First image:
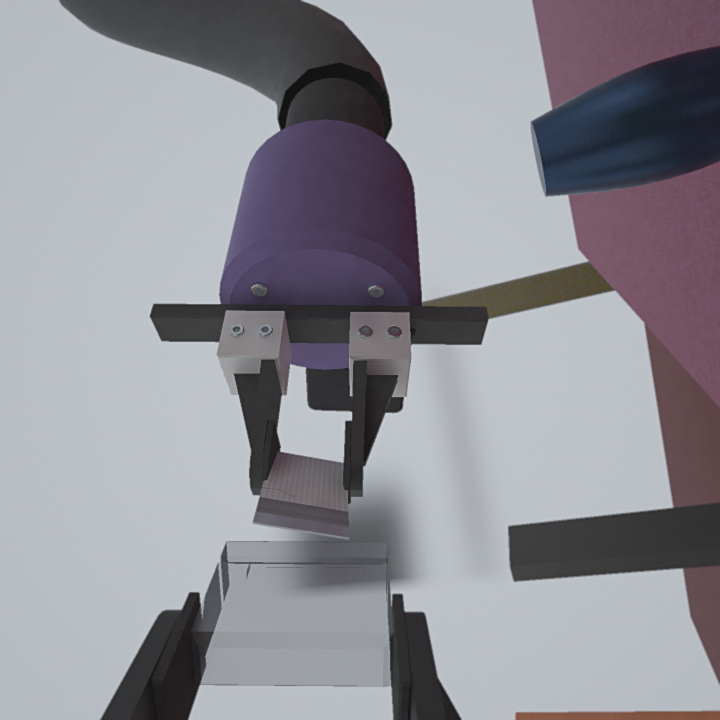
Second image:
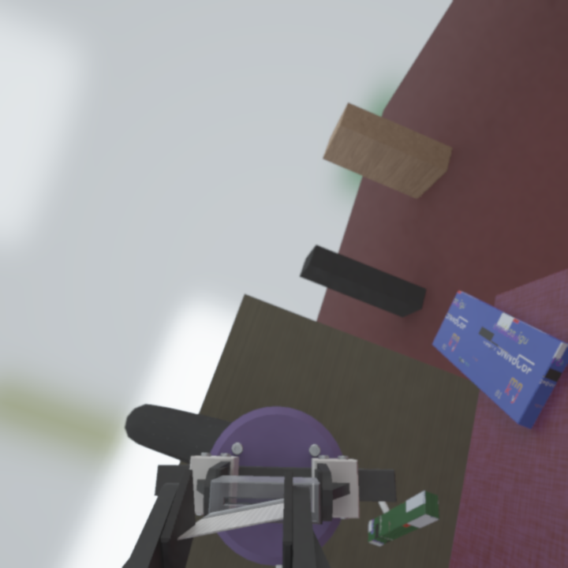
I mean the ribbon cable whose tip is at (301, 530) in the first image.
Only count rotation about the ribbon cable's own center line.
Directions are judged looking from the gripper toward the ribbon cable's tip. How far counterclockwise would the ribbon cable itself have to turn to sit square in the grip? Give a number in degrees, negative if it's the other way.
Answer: -12
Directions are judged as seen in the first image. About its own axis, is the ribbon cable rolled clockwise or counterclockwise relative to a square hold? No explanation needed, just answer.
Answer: clockwise
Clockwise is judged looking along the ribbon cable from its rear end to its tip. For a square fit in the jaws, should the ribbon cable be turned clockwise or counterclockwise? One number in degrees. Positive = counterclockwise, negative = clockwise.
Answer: -12
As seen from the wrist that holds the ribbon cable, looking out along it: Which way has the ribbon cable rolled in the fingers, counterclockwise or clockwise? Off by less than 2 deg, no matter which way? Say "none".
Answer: counterclockwise
